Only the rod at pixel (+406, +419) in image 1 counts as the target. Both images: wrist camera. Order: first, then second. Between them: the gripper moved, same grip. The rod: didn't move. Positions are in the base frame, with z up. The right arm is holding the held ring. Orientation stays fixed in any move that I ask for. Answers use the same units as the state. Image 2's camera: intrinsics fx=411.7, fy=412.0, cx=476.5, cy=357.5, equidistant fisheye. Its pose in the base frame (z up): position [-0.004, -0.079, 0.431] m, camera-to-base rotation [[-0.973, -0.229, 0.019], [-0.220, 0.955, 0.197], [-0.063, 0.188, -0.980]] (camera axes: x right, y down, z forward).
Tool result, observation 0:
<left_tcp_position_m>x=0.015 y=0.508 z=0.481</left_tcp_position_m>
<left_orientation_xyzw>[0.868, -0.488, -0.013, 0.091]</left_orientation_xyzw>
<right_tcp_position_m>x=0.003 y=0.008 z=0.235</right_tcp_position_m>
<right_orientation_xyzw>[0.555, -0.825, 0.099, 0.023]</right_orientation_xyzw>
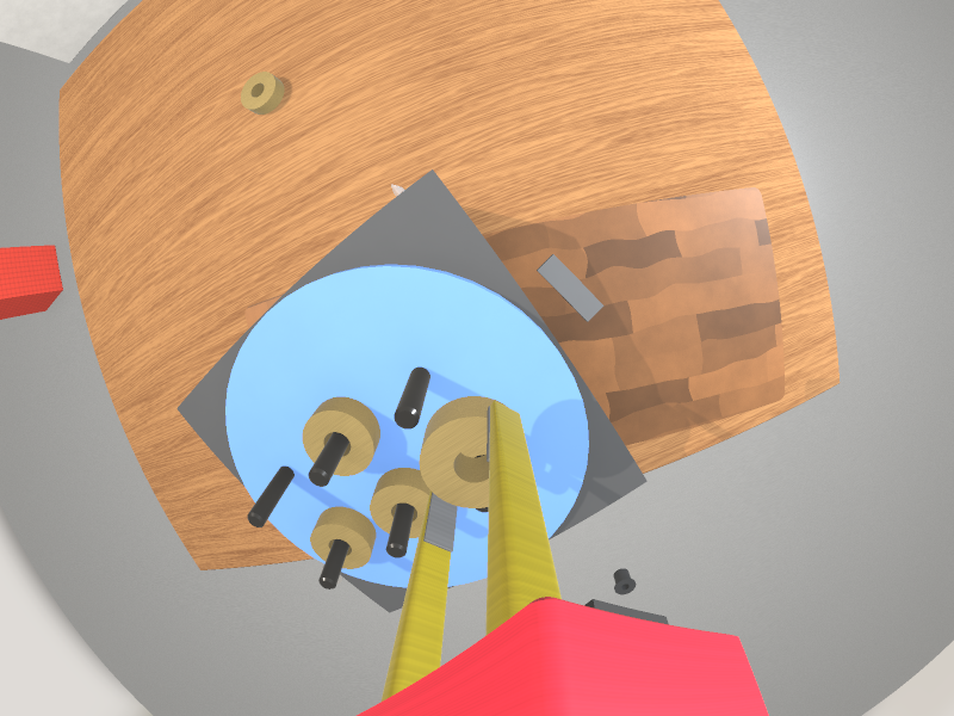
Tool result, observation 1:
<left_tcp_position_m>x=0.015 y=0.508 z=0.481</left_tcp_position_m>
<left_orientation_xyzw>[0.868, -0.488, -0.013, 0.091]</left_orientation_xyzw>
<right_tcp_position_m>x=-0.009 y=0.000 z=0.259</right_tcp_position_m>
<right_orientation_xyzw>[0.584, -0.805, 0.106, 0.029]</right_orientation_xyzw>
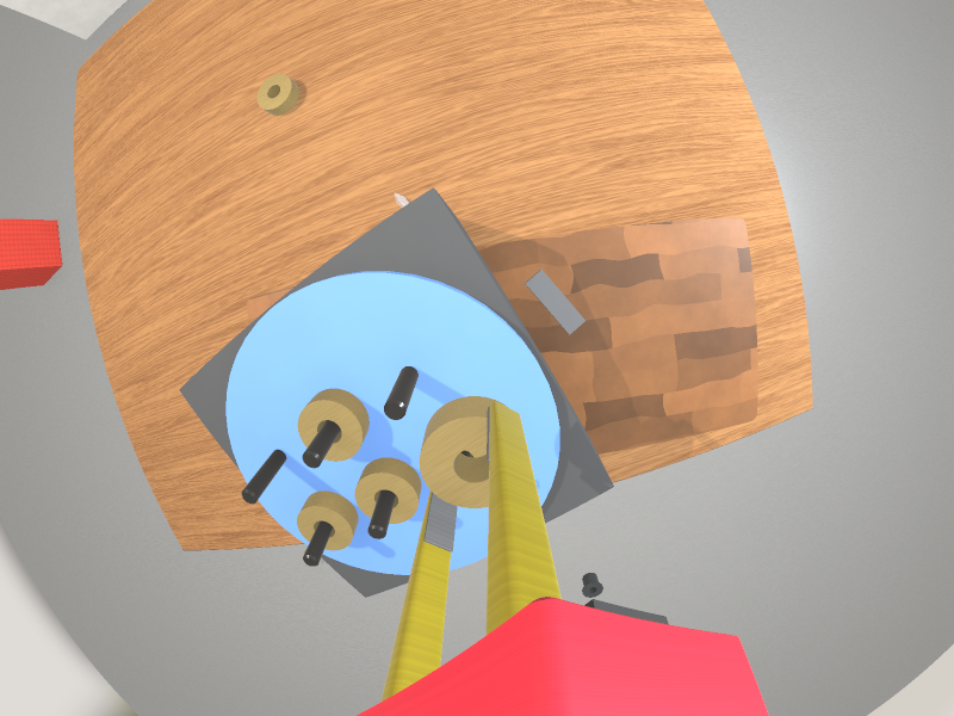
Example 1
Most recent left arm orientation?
[0.868, -0.488, -0.013, 0.091]
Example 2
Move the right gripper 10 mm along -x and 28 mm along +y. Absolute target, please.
x=-0.019 y=0.028 z=0.259
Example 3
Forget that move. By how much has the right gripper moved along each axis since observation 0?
x=-0.012 y=-0.008 z=0.024
